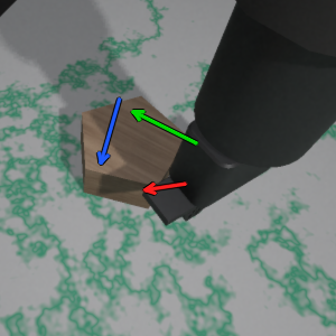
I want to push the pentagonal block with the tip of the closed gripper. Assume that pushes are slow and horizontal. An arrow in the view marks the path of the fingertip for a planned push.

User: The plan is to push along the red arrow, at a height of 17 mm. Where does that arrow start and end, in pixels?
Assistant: From [185, 183] to [145, 190]

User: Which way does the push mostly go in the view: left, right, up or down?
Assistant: left

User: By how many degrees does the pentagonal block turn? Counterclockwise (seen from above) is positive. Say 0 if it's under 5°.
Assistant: -19
